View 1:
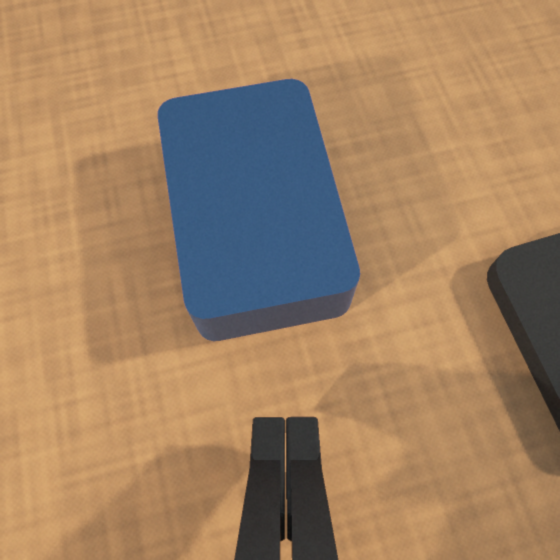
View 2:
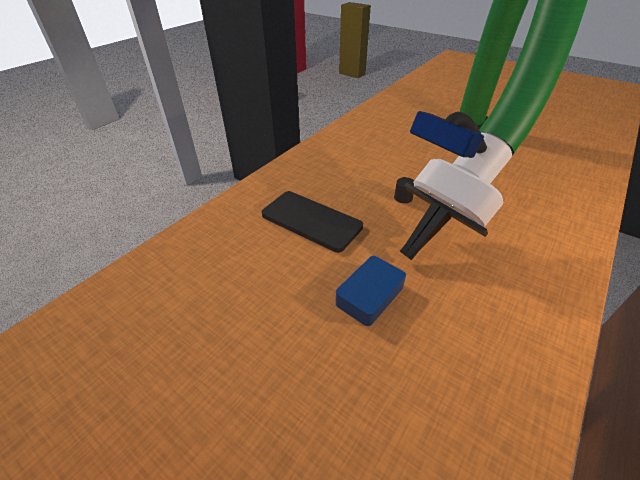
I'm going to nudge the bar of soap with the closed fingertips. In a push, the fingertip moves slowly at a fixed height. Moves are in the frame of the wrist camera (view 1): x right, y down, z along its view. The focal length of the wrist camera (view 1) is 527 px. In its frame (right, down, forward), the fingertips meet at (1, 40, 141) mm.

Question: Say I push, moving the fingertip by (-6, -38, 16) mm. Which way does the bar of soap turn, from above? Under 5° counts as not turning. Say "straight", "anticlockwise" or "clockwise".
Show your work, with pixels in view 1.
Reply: The push goes from (285, 429) to (264, 286).
In view 1, it goes mostly up.
The center of mass is at (253, 206). Projected to the push's height, it's at (253, 201).
The push's line passes through the center of mass.
Pushing up, through the center of mass, slides it with almost no turn.
Answer: straight

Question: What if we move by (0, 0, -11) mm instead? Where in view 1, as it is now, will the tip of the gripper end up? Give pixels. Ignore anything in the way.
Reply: (285, 442)

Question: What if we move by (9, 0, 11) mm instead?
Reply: (315, 418)
